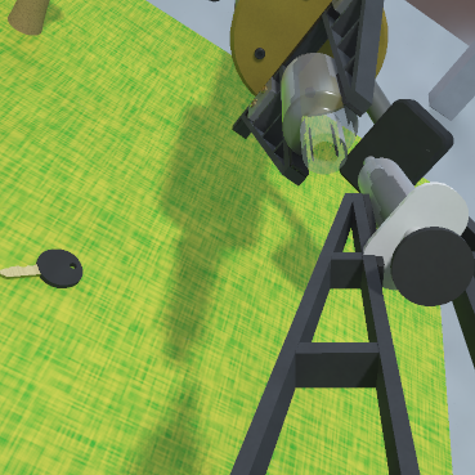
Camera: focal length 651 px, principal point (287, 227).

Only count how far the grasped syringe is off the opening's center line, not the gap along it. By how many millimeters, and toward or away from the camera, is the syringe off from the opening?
3.1 mm away from the camera.

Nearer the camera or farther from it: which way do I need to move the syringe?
Nearer the camera.

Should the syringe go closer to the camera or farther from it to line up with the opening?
Closer

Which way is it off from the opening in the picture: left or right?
Right

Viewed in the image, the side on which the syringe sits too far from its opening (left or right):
Right

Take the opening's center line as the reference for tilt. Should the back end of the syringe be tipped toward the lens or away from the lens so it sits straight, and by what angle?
Away from the lens, 12.7°

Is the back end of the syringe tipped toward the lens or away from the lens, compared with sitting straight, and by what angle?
Toward the lens, 12.7°
